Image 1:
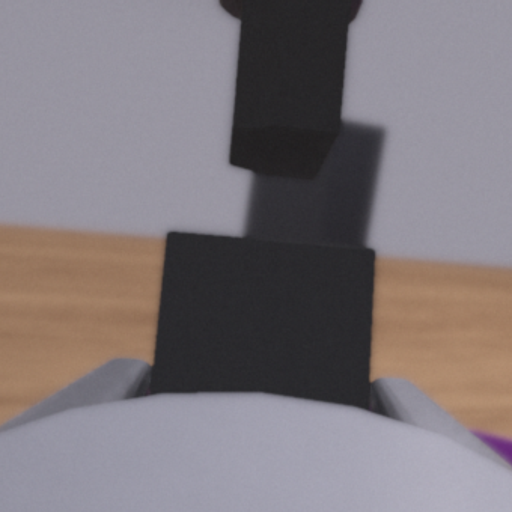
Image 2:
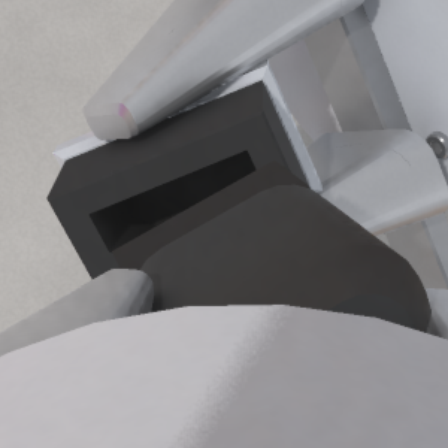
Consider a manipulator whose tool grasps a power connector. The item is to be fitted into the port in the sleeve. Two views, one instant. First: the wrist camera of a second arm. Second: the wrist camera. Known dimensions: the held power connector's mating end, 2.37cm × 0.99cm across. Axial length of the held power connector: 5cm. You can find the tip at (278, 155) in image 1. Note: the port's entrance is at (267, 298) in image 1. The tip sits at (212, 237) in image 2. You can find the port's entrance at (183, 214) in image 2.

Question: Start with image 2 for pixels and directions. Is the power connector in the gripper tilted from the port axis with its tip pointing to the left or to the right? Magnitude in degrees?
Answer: 12.5 degrees left
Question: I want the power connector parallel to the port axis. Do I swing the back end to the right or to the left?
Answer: left
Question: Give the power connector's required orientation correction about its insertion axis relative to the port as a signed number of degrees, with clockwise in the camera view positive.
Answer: 3.0°
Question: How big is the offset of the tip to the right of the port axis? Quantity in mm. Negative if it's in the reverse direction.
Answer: +4.2
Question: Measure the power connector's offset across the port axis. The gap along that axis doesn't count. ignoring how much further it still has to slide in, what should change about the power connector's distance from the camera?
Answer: make it farther
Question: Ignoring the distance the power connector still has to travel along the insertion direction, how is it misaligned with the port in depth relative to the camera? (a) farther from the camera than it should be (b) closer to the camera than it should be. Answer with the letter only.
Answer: b
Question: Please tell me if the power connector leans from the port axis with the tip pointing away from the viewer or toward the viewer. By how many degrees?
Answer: 8.5 degrees away
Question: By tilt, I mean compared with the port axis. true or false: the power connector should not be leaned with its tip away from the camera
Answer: true
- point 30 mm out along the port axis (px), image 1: (286, 43)
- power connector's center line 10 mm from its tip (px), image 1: (286, 58)
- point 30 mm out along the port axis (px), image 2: (168, 303)
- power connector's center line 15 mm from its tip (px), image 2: (238, 268)
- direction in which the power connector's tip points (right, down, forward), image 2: [-0.35, -0.29, 0.89]
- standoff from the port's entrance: 13.8 mm
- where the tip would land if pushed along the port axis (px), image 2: (215, 201)
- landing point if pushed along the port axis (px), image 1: (269, 281)
